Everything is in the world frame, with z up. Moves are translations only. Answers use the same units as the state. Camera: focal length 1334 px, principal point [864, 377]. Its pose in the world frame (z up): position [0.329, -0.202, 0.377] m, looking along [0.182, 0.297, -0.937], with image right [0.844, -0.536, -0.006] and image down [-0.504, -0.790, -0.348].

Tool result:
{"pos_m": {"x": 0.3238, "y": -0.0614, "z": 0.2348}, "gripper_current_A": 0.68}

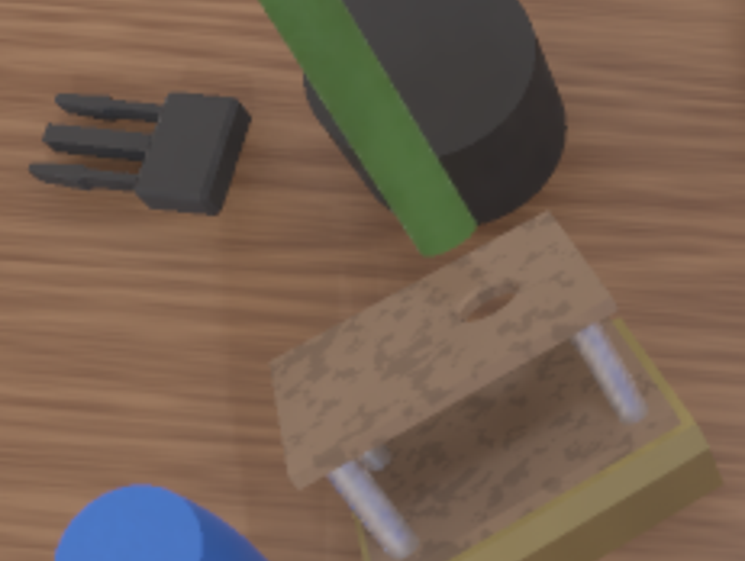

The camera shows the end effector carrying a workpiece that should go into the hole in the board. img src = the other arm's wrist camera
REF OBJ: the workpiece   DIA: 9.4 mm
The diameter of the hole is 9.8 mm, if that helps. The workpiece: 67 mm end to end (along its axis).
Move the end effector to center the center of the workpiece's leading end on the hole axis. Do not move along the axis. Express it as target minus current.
{"x": 0.0000, "y": 0.0000, "z": 0.0000}
